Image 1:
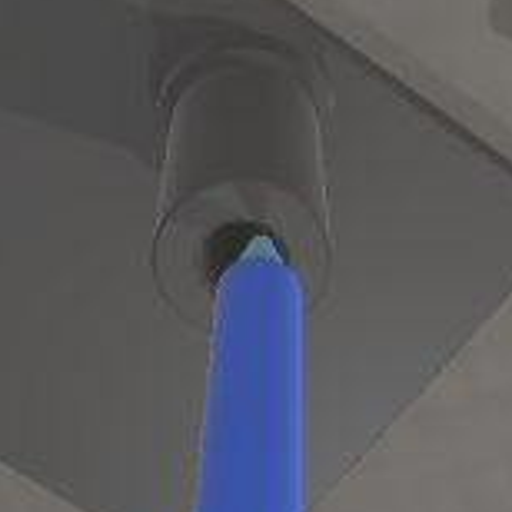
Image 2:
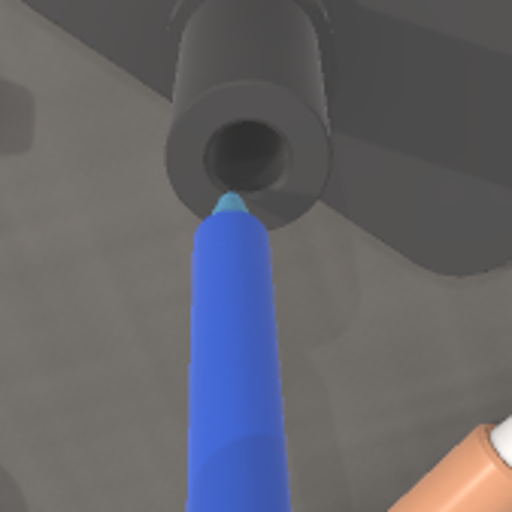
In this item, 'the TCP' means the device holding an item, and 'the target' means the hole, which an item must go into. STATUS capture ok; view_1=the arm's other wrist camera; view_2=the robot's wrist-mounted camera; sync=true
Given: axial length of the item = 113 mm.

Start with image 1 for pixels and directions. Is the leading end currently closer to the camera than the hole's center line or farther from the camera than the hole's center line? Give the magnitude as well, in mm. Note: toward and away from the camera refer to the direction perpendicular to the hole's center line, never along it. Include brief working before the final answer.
Image 1: leading end at (261, 232), hole at (241, 262)
Image 2: leading end at (230, 189), hole at (248, 159)
Let g be the gap along the axis, d the offset away from image 1's camera, and s the offset to the right in image 1
s ≈ 2.1 mm
In image 1 it looks -3.2 mm out along the axis: 0.45 g + 0.89 d - 0.01 s = -3.2
In image 2 it looks 3.4 mm out along the axis: 0.41 g - 0.91 d = 3.4
Solving: g = 0.2 mm, d = -3.7 mm
So: 3.7 mm closer

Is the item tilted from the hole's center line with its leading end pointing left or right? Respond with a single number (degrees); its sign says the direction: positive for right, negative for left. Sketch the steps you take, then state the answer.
Leading end at (261, 232)
30 mm back along its center line: (253, 383)
If it were straight, that would be at (262, 383)
The difference has a component of 8.4 px left
At about 11.57 px/mm, that's 8.4 / 11.57 = 0.7 mm
Its tail end leans asin(0.7 / 30) = 1° that way, so its leading end points right
So: 1
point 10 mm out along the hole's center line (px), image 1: (240, 307)
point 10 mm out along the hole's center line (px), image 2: (248, 198)
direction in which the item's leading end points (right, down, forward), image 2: [-0.06, -0.38, 0.92]
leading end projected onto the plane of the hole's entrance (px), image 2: (230, 188)
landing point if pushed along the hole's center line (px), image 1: (261, 231)
